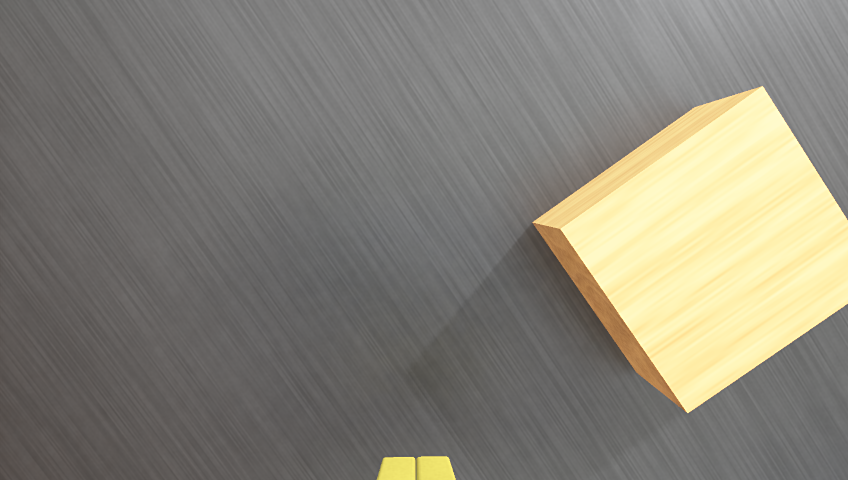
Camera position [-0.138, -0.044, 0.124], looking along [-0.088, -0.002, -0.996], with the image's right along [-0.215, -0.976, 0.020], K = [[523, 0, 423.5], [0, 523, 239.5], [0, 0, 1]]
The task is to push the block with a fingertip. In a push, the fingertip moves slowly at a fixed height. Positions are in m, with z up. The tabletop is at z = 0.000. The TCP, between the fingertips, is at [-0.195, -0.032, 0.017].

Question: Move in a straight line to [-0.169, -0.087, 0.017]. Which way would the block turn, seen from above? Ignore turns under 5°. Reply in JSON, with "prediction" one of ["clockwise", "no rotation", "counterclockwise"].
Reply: {"prediction": "no rotation"}

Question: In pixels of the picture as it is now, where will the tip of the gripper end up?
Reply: [645, 292]

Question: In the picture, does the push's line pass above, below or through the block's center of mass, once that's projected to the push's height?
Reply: Through it
